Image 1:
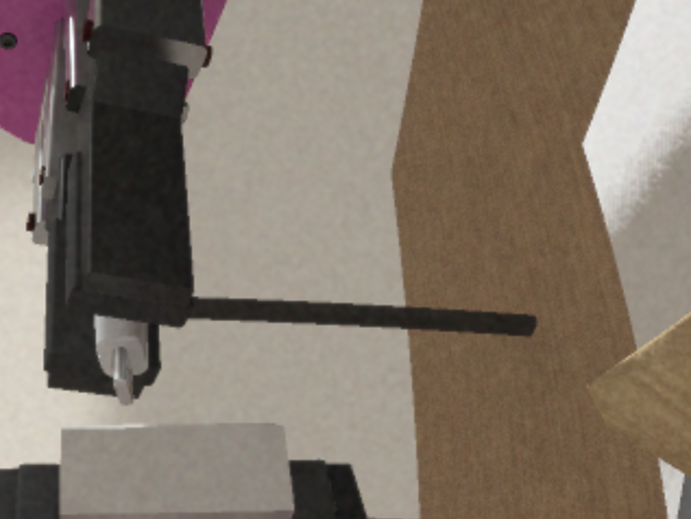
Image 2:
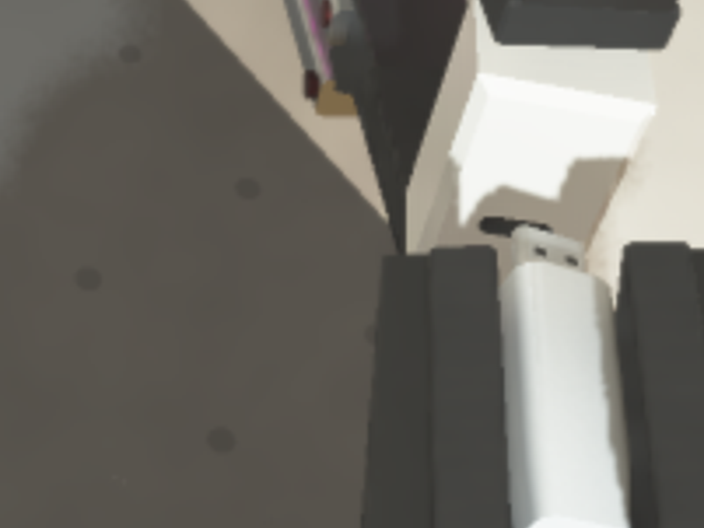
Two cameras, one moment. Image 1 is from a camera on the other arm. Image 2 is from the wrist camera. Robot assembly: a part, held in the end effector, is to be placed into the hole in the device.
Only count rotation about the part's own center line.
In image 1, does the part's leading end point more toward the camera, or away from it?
Toward
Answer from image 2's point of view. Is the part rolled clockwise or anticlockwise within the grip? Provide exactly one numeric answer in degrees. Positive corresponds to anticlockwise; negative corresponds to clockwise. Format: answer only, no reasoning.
-25
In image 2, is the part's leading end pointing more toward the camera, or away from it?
Away
